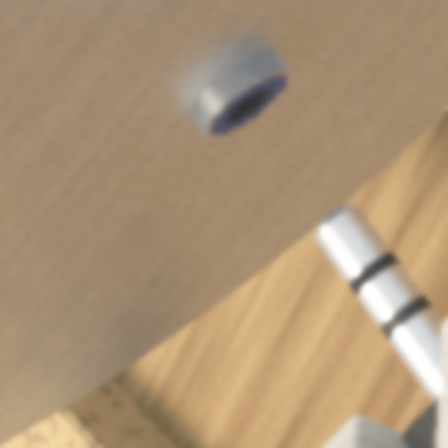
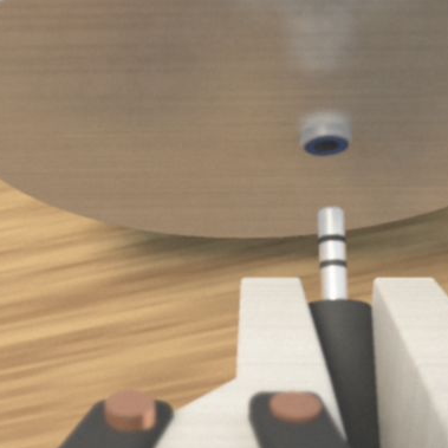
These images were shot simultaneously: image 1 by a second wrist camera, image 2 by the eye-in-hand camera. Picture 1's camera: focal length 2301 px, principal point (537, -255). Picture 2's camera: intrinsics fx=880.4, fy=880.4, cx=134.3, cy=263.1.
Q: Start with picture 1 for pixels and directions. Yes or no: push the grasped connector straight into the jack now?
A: Yes. It's lined up and straight, so push it straight in.
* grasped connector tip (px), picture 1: (332, 217)
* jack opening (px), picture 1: (248, 105)
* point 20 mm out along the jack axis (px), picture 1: (428, 345)
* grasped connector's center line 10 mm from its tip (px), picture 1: (423, 340)
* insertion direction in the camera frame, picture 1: [-0.61, -0.72, 0.33]
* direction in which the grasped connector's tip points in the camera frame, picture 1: [-0.61, -0.73, 0.32]
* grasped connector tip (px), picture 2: (330, 209)
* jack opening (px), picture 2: (326, 146)
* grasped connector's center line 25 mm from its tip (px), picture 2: (339, 391)
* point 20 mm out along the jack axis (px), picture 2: (334, 282)
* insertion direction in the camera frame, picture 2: [0.02, -0.95, 0.32]
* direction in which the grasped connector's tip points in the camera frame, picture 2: [0.03, -0.95, 0.32]
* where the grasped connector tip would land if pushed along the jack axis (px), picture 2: (326, 145)
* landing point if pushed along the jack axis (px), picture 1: (248, 104)

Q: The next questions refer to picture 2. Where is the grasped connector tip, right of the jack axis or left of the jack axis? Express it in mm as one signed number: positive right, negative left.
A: 0
